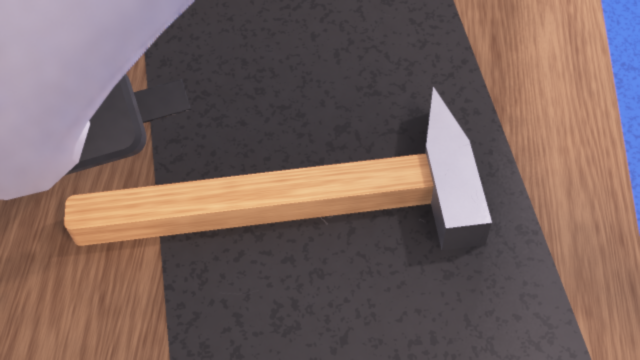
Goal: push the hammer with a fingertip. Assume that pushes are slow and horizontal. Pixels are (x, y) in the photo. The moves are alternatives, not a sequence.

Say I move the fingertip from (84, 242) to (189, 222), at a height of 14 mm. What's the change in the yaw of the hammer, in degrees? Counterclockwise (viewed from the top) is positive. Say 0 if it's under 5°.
0

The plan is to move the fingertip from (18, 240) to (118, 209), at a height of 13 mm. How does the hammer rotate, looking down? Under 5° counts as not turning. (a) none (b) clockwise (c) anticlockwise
a

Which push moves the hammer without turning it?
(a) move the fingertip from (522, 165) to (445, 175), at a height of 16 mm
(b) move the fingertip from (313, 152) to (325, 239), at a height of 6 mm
(a)

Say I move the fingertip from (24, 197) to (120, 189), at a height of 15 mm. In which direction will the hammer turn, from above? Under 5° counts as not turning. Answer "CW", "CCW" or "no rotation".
no rotation

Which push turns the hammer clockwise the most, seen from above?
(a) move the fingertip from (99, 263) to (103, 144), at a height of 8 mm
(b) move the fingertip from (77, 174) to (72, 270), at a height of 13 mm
(a)
